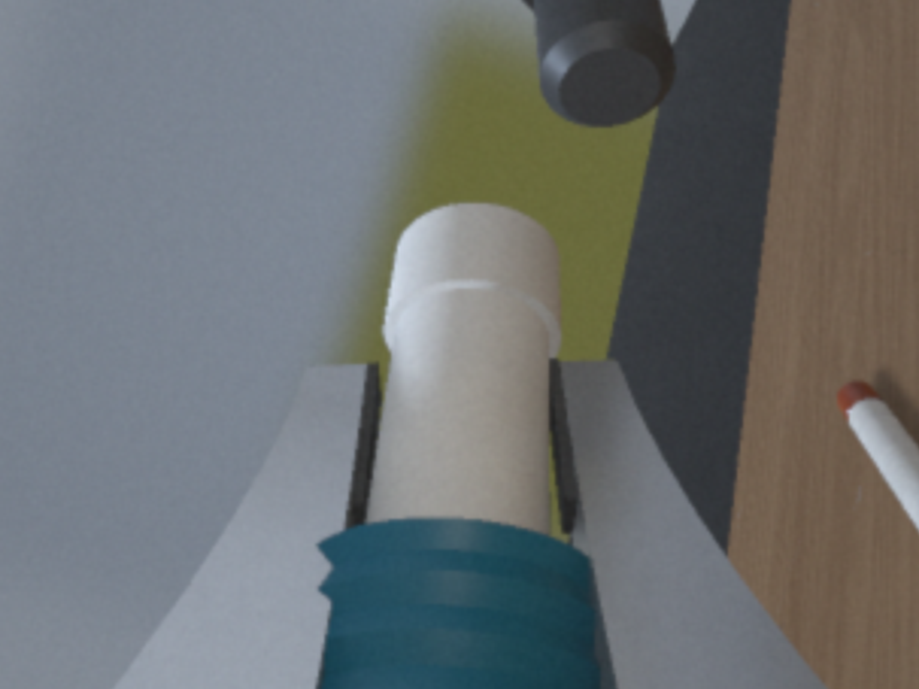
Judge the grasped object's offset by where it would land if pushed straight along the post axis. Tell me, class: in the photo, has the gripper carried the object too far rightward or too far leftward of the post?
It has carried it too far leftward.
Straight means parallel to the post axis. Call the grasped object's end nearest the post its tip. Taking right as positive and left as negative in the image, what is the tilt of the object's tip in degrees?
3°
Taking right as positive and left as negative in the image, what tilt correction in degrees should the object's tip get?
-3°
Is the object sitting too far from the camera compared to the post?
Yes
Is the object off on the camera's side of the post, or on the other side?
the other side
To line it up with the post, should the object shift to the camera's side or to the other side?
the camera's side
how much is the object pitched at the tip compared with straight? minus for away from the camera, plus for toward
-5°
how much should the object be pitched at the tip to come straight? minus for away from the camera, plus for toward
+5°
